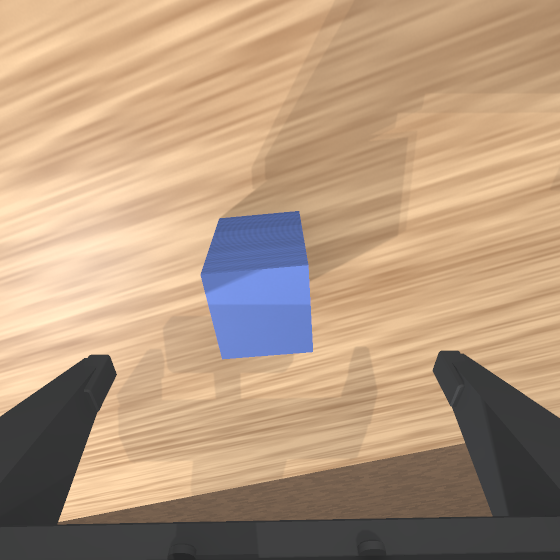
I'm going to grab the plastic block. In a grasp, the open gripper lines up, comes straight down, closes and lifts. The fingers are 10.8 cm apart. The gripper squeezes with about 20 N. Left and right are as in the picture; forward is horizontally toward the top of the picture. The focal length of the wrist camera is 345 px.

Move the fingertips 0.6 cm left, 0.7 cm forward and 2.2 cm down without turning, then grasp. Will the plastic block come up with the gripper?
Yes.
